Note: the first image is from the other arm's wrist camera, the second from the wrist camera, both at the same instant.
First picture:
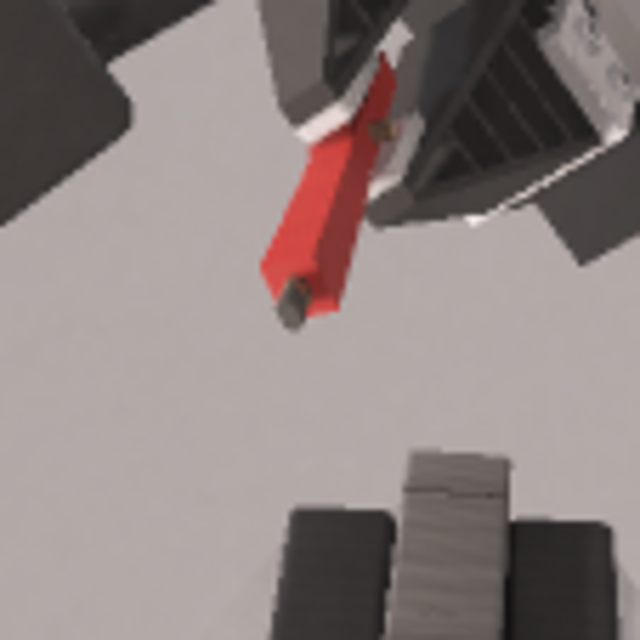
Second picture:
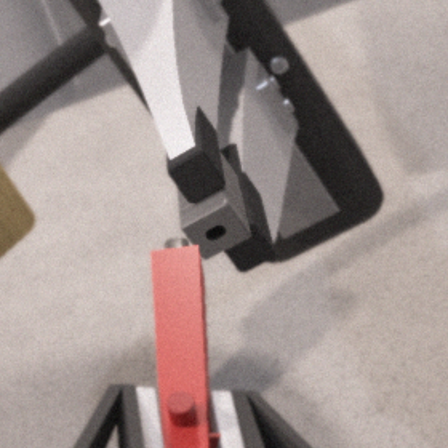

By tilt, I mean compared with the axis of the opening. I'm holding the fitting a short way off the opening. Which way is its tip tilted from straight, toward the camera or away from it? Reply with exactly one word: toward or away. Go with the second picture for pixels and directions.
toward

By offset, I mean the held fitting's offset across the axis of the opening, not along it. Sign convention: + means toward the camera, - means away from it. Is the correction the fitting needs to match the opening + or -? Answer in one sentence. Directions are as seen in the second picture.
The correction is -.

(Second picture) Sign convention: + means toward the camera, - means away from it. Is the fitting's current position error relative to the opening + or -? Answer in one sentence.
The error is +.

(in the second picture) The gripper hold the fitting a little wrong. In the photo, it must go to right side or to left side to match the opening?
Right side

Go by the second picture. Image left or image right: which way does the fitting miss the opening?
Image left

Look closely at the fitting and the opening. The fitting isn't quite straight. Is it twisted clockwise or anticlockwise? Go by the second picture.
clockwise

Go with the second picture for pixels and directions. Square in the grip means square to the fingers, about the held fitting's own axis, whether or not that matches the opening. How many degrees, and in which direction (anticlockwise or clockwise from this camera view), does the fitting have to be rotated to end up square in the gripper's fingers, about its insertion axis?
17°, clockwise

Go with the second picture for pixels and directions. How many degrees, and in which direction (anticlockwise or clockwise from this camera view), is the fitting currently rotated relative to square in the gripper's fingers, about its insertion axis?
17°, anticlockwise

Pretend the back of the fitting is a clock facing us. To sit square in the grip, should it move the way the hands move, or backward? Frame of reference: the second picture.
It should move the way the hands move, 17°.
